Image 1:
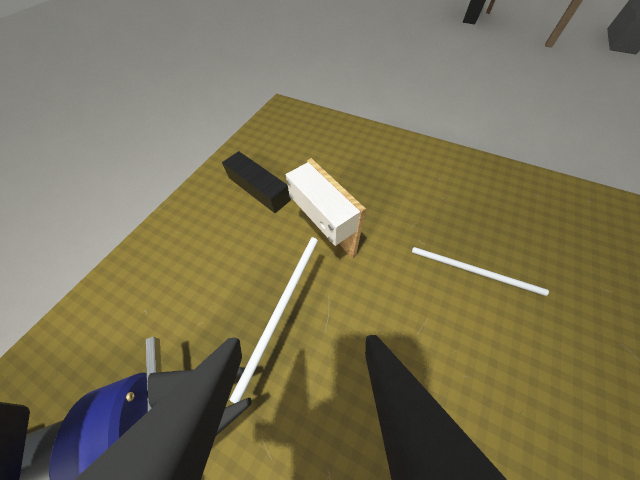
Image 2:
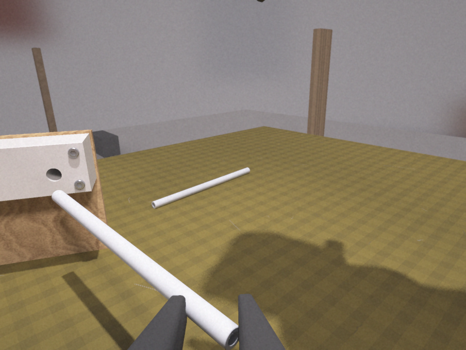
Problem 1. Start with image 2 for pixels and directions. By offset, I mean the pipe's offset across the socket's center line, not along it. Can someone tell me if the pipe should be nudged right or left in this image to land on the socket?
It should be nudged left.

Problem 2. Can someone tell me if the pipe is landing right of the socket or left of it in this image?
It's landing right of it.

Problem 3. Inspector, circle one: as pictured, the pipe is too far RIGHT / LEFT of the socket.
Right

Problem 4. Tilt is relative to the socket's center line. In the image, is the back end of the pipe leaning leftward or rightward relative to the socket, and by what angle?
Rightward, 30°

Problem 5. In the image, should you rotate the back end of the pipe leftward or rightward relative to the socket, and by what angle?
Leftward, 30°

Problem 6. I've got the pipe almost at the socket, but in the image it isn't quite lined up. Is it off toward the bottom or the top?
bottom

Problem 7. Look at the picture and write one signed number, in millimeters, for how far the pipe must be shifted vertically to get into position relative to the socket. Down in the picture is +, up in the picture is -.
-8.6 mm

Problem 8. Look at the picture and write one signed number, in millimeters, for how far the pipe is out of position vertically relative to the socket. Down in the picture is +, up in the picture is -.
+8.6 mm
